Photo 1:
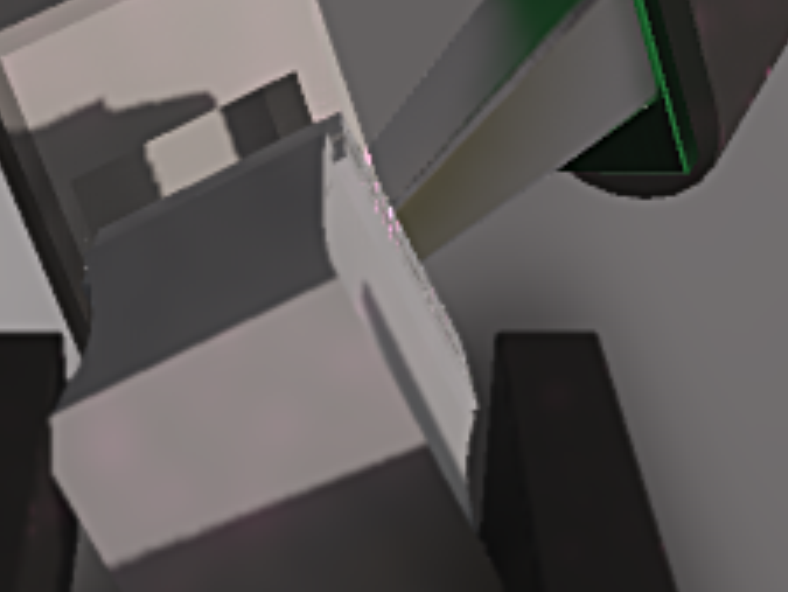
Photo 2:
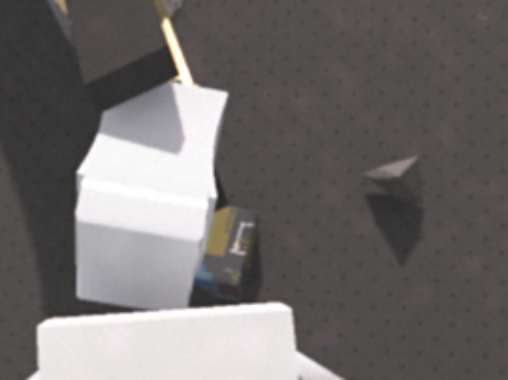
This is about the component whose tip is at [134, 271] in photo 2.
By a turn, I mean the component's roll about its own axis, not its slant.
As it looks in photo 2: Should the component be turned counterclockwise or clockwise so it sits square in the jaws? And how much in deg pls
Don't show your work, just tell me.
counterclockwise, 27°

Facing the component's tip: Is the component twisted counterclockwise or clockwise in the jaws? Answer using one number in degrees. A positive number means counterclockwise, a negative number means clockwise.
-27

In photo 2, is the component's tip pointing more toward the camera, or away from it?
toward
